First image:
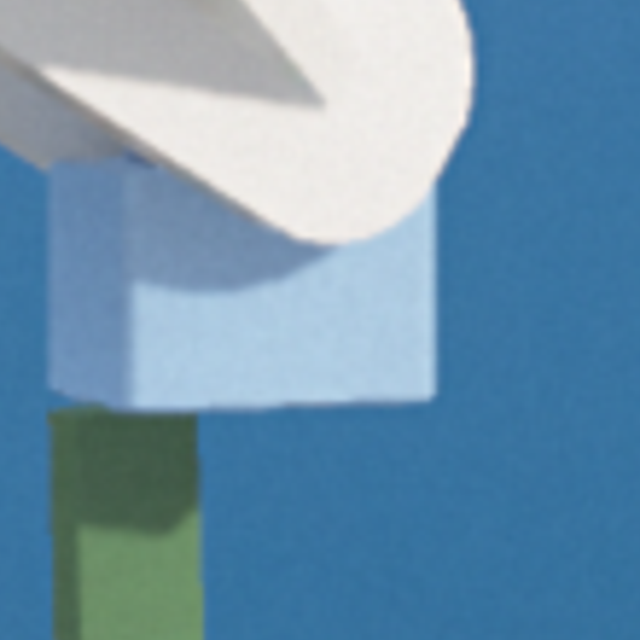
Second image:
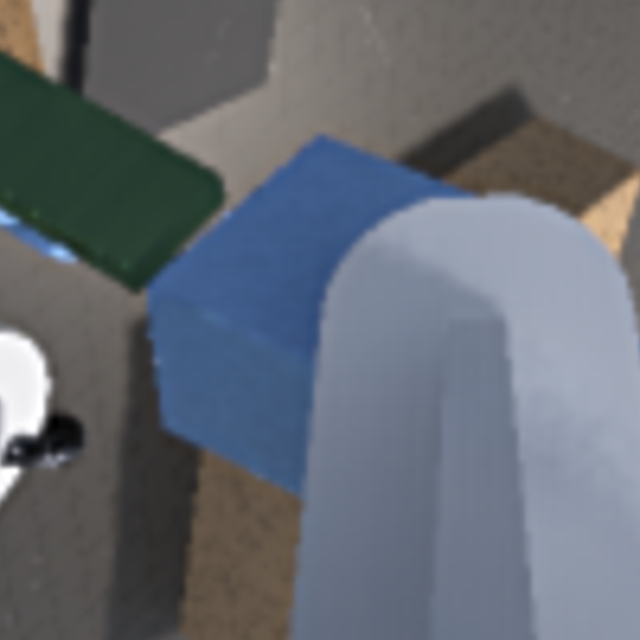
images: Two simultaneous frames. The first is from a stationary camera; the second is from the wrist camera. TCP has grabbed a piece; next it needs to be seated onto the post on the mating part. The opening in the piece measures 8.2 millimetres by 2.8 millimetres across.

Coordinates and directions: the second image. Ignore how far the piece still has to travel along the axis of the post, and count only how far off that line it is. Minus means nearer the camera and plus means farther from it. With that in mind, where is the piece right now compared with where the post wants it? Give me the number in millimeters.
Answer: +7.1 mm

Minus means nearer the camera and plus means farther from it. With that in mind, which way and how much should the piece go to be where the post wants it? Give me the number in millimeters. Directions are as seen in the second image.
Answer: -7.1 mm

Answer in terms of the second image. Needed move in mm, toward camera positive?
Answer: 7.1 mm

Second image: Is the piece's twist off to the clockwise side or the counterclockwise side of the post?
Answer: clockwise

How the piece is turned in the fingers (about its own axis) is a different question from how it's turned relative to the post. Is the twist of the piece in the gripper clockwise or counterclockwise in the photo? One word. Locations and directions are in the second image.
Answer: clockwise

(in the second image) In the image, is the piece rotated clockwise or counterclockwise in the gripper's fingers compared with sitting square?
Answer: clockwise

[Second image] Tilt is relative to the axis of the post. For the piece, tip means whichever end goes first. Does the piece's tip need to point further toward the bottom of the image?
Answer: No

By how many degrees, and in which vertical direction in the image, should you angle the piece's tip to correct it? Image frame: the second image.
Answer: 5.5° up
